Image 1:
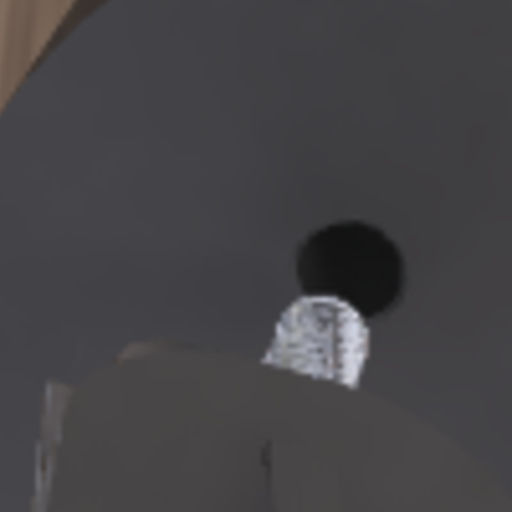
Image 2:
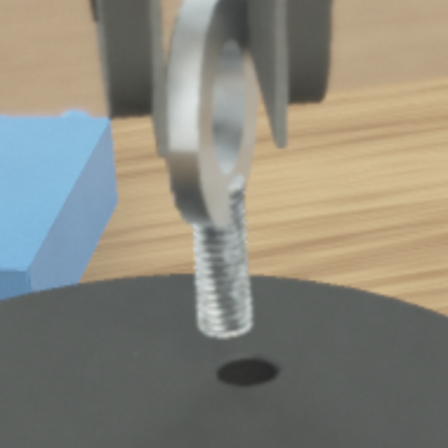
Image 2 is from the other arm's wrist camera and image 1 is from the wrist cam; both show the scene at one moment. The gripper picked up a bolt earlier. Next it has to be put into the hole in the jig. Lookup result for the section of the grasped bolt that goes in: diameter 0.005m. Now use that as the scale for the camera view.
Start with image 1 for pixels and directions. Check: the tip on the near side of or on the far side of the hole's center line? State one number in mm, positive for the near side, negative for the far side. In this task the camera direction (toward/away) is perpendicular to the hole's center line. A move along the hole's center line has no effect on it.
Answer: -2
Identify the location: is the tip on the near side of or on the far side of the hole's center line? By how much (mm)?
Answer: 2 mm to the far side
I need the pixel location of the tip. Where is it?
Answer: x=322, y=336
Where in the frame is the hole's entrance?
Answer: x=348, y=274
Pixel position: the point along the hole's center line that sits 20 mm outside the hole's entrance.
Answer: x=296, y=437
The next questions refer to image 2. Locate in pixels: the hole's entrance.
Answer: x=247, y=369
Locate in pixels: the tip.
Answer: x=225, y=326
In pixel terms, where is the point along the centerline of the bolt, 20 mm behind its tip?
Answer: x=213, y=121
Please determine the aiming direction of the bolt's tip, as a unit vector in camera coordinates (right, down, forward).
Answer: [0.02, 0.84, 0.54]
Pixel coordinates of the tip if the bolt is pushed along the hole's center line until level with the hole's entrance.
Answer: x=227, y=370
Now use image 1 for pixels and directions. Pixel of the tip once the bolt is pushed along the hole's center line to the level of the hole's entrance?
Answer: x=334, y=301
